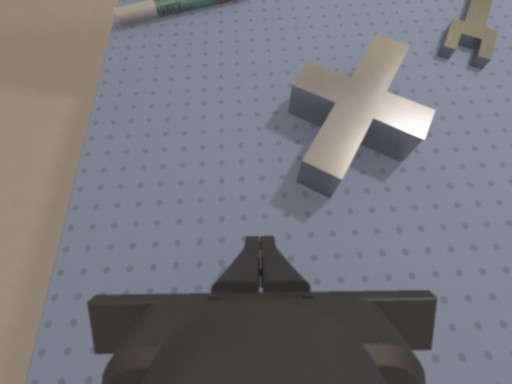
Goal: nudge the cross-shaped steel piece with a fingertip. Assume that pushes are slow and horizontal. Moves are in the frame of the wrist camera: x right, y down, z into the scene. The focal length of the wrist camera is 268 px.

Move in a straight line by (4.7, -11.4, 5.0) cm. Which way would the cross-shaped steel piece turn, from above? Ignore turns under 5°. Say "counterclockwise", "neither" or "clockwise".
clockwise
